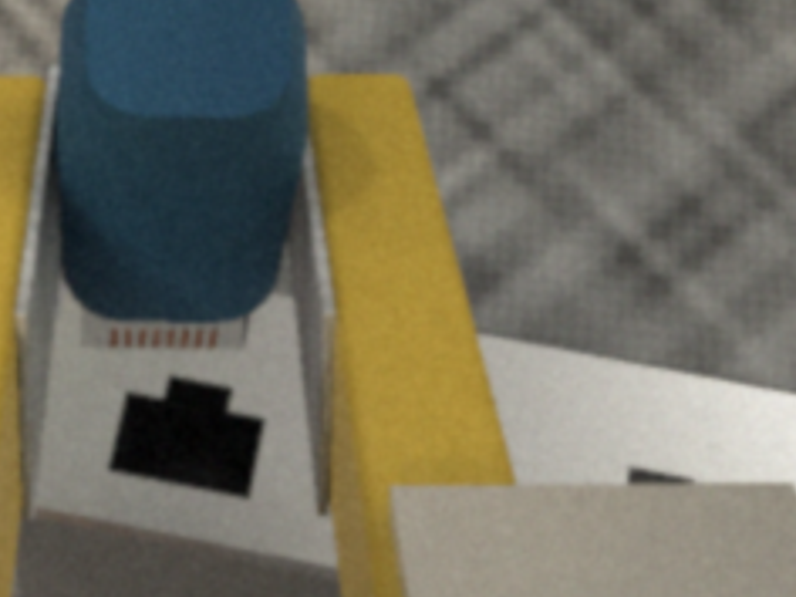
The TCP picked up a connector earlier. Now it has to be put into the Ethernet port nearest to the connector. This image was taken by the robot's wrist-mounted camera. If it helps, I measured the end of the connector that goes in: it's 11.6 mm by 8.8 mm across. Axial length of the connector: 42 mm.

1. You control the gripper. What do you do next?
Tilt the connector's top 2.3° left, pivoting on its lower end. Turn it 12.3° clockwise, as seen from its top. Shift the connector 1.9 mm right and 1.1 mm away from the camera. Then slide it straight in.
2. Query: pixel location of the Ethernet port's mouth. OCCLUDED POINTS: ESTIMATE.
[187, 444]
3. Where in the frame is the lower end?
[162, 306]
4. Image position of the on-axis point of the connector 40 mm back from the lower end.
[187, 39]
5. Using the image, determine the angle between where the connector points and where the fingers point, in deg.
50.8°
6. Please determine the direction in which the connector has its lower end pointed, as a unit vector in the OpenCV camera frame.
[-0.07, 0.49, 0.87]
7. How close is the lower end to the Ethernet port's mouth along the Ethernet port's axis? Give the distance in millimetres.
32.2 mm
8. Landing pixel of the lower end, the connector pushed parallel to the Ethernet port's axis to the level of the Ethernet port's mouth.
[164, 457]
